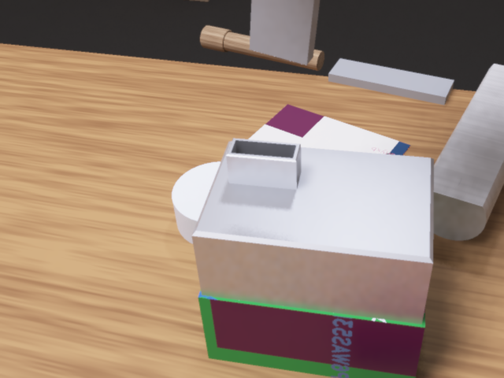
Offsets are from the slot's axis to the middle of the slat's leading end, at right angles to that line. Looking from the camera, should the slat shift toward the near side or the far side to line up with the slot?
Near side
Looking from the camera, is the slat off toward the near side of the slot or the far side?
Far side
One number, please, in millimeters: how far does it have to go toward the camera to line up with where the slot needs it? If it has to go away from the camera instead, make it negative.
+8 mm
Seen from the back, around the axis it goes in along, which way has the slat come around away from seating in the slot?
Clockwise
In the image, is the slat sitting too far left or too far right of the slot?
Right
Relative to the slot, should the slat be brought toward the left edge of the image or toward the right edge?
It should be brought toward the left edge.
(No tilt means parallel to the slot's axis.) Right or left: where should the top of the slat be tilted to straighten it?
left
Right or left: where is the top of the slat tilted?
right
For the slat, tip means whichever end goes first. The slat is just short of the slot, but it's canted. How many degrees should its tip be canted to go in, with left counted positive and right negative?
-6°
